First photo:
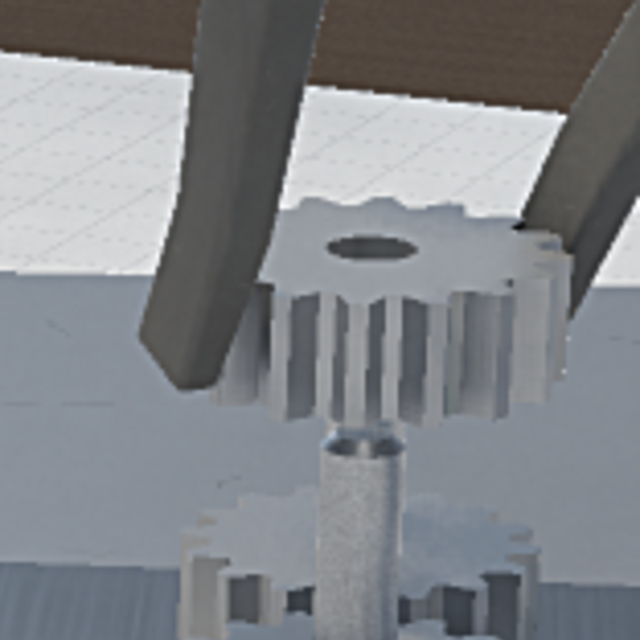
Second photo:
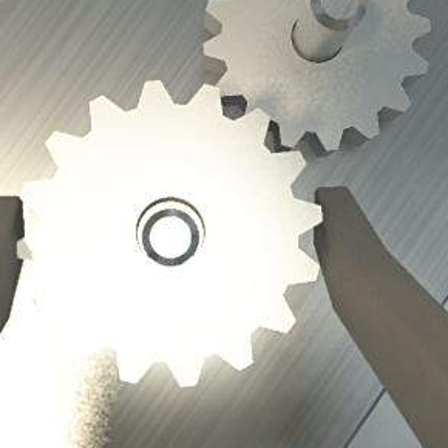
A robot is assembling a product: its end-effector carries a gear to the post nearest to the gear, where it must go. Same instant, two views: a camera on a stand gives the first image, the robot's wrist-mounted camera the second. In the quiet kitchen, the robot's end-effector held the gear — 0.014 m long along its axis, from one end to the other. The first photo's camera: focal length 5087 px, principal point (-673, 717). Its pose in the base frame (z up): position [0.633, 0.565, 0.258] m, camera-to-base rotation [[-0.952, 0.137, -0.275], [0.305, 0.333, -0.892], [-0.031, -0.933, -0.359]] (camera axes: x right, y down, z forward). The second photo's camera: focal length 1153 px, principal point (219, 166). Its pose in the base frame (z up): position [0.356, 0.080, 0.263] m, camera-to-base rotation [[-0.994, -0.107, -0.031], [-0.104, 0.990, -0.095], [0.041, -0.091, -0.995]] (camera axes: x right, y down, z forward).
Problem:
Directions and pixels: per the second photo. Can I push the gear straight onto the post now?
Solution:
Yes. It's lined up and straight, so push it straight on.

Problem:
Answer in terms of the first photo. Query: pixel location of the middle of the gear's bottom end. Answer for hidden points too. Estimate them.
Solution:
(365, 369)

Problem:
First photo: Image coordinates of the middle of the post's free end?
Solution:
(364, 432)

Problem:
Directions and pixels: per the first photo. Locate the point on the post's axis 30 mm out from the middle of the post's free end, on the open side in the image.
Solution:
(375, 176)

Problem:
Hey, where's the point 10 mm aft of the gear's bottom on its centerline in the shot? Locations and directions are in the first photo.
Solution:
(369, 284)

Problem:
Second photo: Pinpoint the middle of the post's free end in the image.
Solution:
(170, 237)

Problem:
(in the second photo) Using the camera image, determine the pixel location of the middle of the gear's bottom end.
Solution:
(170, 234)

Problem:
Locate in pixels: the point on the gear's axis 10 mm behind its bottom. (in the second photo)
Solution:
(170, 232)

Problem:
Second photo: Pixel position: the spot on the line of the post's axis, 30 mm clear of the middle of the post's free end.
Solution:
(170, 230)

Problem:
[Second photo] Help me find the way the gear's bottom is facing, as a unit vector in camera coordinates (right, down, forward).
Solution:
[-0.04, 0.09, 1.00]

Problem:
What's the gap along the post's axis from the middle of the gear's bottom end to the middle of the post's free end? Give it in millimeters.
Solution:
7.4 mm

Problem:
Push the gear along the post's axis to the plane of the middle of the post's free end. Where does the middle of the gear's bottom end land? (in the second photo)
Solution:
(170, 236)

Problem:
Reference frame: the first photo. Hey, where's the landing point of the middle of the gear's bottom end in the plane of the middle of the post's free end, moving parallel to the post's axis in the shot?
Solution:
(363, 432)

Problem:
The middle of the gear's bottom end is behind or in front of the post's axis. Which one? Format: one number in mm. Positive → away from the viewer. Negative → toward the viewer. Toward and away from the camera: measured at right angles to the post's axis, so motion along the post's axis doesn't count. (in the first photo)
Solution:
0.2

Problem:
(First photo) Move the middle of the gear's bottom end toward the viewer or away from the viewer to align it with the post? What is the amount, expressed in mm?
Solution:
Toward, 0.2 mm
